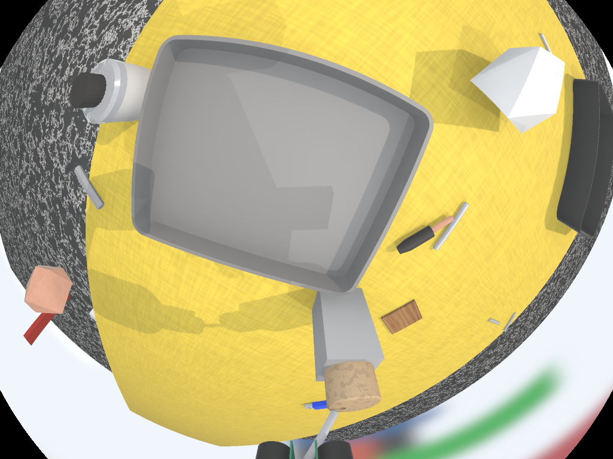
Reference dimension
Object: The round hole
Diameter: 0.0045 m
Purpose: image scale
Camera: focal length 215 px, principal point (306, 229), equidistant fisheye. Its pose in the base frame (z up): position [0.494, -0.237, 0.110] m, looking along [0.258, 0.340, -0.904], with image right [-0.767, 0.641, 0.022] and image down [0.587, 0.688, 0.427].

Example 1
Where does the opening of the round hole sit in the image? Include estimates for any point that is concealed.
(341, 408)
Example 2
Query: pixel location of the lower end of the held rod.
(335, 411)
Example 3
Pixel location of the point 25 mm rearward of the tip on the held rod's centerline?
(311, 453)
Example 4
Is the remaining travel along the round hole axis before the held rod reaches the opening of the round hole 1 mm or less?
yes
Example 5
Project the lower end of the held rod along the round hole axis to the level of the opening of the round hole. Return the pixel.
(335, 409)
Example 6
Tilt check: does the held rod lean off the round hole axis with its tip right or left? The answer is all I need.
right
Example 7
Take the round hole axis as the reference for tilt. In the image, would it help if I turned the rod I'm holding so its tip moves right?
No
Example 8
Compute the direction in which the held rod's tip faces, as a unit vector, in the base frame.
[-0.34, 0.34, -0.88]
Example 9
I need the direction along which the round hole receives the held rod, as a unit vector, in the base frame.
[0.00, 0.00, -1.00]
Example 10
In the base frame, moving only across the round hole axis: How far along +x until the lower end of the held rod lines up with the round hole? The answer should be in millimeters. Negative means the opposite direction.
-2.7
